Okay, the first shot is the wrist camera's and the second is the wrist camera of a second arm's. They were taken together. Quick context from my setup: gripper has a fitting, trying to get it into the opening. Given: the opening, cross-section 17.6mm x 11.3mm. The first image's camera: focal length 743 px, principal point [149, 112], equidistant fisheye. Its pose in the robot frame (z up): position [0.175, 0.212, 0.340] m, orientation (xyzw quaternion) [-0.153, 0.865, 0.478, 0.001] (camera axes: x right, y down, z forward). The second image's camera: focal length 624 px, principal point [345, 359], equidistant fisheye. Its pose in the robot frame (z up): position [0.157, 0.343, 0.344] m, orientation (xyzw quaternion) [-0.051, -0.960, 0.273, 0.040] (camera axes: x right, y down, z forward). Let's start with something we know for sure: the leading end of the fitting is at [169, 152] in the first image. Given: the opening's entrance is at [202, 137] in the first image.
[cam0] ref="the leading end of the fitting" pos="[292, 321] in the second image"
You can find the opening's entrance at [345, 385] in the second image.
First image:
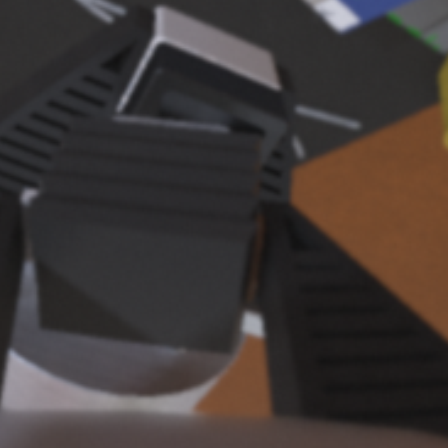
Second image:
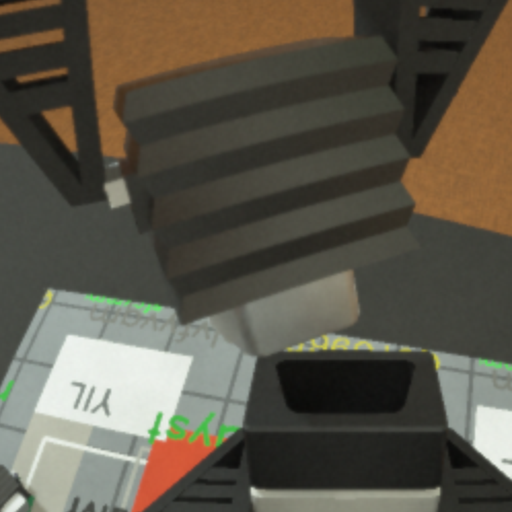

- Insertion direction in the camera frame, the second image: [0.00, 0.84, 0.54]

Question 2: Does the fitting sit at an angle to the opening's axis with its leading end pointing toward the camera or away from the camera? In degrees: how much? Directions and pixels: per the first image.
4.4° away

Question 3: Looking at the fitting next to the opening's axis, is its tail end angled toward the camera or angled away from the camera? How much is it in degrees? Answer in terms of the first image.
4.4° toward
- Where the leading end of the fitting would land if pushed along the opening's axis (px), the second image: [295, 382]
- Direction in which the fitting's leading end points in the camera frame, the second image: [0.15, 0.83, 0.53]
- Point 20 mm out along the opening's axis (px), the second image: [345, 227]
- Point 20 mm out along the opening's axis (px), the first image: [209, 220]

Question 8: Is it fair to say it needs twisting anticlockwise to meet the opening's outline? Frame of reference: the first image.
No

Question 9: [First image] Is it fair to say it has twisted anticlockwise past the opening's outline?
Yes

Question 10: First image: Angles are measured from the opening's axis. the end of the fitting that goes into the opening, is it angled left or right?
right

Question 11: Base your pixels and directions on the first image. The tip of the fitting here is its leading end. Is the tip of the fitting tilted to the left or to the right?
The tip is tilted to the right.

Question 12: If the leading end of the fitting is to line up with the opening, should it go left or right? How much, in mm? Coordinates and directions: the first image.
5.0 mm right

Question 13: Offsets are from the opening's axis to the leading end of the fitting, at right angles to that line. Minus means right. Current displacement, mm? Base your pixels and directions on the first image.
5.0 mm
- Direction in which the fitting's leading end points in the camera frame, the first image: [0.15, -0.47, 0.87]
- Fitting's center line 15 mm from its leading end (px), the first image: [154, 213]
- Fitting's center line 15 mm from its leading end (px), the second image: [265, 197]

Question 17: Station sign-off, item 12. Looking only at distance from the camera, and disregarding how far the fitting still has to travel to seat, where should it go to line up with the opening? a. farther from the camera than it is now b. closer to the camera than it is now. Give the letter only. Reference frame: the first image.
a
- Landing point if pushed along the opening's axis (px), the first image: [169, 121]
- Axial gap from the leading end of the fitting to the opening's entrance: 8.4 mm
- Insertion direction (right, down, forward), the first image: [0.01, -0.53, 0.85]

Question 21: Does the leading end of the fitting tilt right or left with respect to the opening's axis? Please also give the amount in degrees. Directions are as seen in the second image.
8.8° right

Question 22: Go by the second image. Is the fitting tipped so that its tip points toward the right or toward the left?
Its tip points toward the right.
